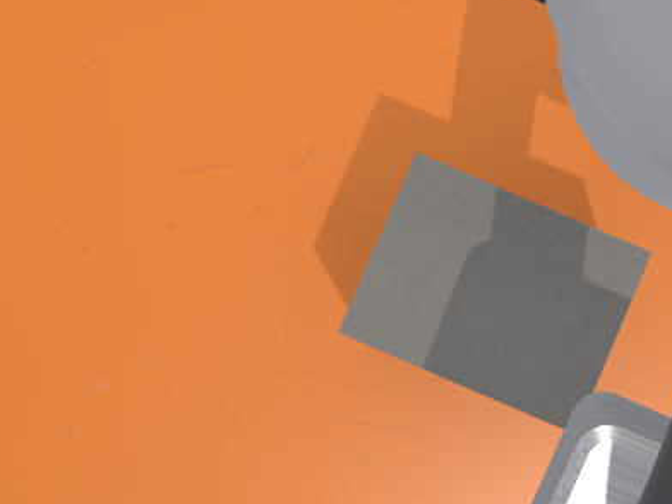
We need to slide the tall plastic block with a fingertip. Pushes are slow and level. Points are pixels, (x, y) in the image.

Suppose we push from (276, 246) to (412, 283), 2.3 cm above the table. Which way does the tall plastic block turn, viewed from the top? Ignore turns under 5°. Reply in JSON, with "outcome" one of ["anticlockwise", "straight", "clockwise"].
{"outcome": "straight"}
